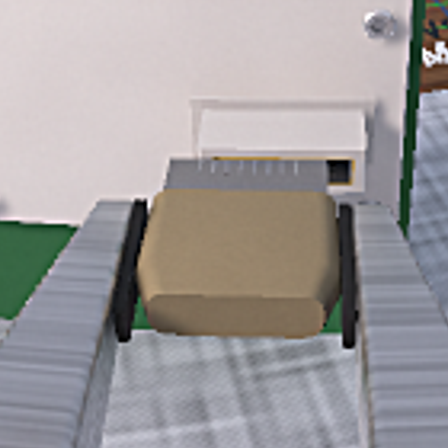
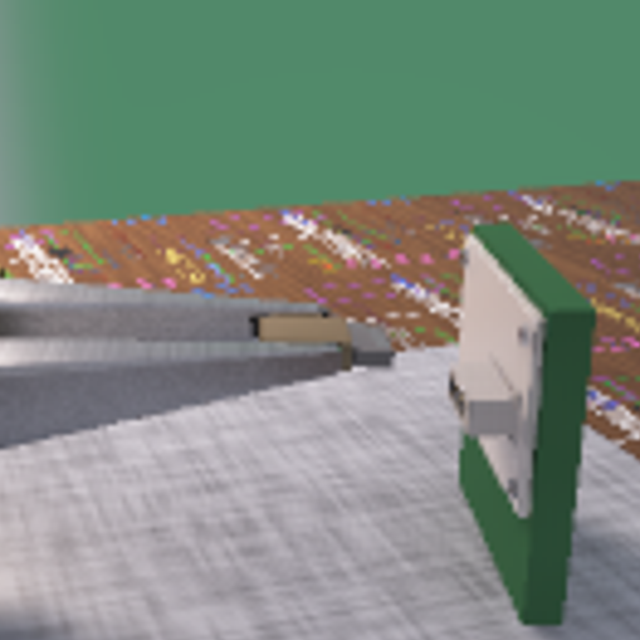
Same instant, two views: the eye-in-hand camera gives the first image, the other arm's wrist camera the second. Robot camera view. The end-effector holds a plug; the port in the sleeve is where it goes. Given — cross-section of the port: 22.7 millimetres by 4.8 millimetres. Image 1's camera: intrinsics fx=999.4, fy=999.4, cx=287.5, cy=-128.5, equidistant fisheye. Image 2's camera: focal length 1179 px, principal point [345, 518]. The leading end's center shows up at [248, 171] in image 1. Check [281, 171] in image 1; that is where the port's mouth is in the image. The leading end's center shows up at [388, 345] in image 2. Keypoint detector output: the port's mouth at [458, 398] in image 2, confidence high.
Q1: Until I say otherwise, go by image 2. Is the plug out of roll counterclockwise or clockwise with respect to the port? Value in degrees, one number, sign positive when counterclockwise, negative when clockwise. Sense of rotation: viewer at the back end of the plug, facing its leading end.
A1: 0.0
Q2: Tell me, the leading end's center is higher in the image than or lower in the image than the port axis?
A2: Higher
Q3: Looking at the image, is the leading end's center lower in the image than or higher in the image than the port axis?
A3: Higher
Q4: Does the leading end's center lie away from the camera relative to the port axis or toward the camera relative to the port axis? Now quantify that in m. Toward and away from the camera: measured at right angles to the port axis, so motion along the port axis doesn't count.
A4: Toward, 0.0002 m
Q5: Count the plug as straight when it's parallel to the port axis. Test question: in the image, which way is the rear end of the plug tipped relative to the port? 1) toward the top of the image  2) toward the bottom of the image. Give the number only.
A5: 1
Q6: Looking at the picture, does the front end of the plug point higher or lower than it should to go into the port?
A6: lower
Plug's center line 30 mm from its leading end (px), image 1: [236, 307]
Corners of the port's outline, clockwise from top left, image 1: [212, 158], [351, 160], [350, 183], [213, 182]
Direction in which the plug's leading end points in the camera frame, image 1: [0.02, -0.27, 0.96]
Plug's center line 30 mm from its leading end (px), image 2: [268, 340]
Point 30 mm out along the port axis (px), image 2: [340, 401]
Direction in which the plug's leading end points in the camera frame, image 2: [0.99, 0.02, 0.12]
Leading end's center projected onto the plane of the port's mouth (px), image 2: [457, 344]
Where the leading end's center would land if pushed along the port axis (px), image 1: [253, 105]
